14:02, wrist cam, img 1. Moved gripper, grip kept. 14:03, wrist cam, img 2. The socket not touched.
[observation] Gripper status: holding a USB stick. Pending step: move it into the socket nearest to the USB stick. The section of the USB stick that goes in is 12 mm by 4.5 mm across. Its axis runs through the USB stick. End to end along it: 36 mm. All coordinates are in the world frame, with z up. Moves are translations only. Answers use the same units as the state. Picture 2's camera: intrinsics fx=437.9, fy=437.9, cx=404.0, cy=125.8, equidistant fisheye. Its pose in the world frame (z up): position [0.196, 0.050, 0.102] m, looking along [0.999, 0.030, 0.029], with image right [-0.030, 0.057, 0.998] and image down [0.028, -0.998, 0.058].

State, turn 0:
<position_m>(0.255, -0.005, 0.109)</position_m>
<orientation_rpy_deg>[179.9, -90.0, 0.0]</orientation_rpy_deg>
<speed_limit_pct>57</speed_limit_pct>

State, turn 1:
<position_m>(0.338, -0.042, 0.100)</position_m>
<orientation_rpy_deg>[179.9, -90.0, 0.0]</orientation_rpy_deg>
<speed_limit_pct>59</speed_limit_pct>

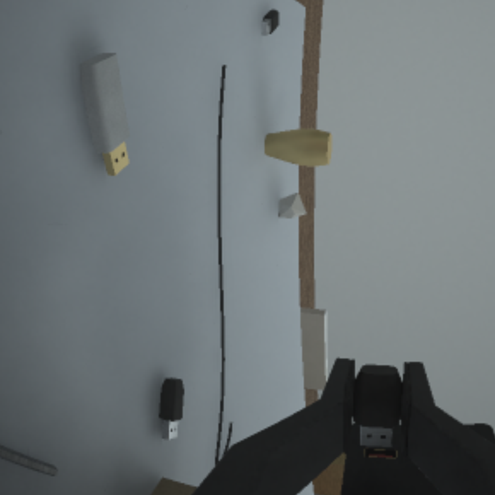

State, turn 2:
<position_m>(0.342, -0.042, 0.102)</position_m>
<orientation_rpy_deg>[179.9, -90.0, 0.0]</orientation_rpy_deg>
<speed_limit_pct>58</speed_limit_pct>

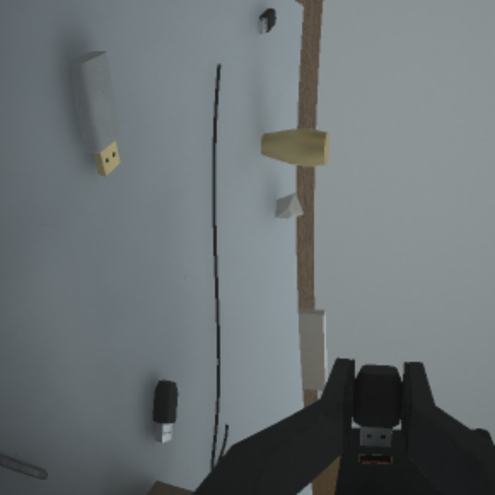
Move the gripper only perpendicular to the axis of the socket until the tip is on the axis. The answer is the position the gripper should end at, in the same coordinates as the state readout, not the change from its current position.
(0.342, -0.042, 0.102)

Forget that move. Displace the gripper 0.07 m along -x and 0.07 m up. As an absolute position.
(0.272, -0.042, 0.172)
